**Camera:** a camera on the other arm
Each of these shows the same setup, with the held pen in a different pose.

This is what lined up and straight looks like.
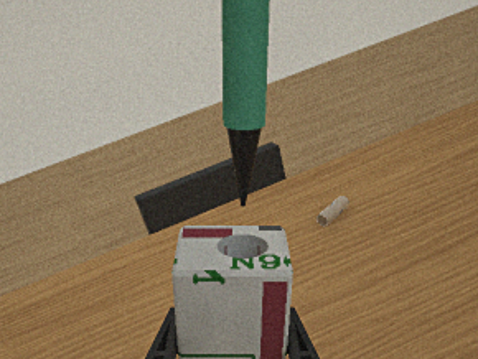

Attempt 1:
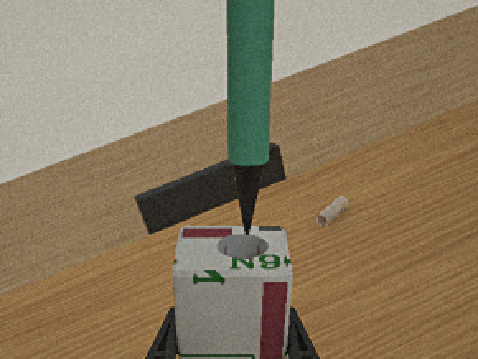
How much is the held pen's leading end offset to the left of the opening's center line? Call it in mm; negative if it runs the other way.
-1.2

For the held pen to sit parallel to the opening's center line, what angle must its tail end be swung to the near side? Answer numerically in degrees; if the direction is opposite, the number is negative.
0

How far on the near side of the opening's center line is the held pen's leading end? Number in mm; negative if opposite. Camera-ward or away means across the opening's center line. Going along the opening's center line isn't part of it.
-0.7

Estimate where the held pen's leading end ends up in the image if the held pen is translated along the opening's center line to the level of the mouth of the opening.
(246, 244)

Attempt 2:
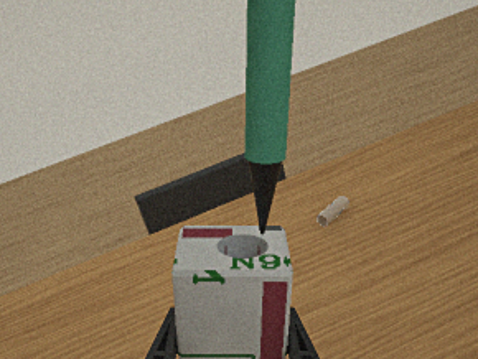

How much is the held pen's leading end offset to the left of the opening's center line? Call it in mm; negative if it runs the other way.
-5.4

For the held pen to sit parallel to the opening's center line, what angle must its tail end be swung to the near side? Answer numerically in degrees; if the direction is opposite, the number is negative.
0

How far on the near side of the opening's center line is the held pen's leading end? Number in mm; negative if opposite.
0.6

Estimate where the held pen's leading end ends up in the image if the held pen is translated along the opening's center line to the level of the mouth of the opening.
(261, 247)

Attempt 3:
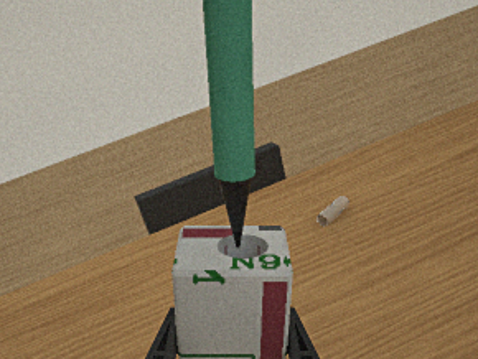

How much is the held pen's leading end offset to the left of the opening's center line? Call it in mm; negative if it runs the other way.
1.3

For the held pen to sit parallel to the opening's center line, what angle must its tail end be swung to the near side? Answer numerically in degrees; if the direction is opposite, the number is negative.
-2

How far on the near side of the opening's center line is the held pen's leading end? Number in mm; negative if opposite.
1.0

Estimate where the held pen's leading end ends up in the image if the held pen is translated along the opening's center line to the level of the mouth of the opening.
(238, 247)

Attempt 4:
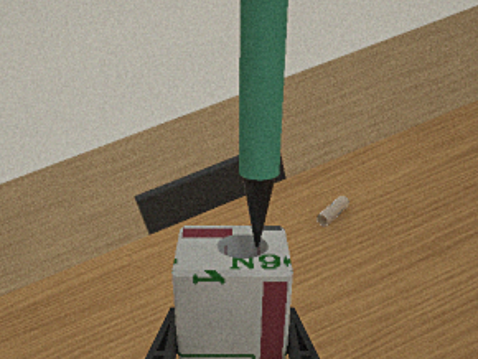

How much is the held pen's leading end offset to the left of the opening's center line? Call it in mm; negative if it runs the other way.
-4.1

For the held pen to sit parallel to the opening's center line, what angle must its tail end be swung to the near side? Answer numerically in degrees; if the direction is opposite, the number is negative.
0

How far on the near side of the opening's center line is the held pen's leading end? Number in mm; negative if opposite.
0.6

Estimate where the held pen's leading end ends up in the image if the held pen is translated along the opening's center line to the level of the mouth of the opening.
(257, 247)

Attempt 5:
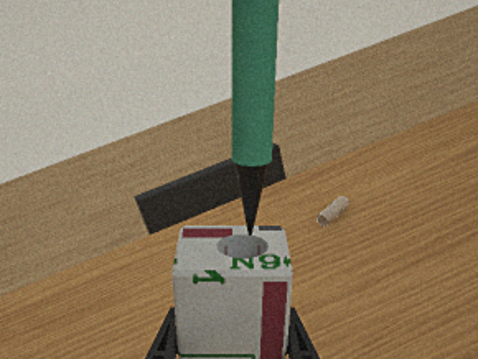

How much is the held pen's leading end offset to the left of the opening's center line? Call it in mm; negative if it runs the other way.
-2.0

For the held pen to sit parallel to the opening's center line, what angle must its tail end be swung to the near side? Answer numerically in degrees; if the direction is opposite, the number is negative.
0

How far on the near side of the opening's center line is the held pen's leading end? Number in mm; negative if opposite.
-1.5

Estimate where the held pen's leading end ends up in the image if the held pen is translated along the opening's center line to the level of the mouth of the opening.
(249, 243)

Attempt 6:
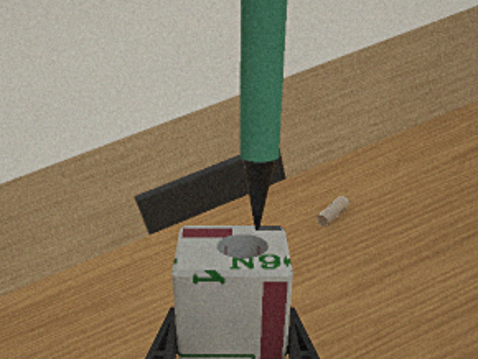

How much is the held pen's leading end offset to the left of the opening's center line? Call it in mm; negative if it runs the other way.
-4.0

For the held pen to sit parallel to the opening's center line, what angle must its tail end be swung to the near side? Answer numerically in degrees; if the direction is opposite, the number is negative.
0

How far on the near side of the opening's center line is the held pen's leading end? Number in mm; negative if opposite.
-4.4

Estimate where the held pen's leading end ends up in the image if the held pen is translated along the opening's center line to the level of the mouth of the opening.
(256, 239)
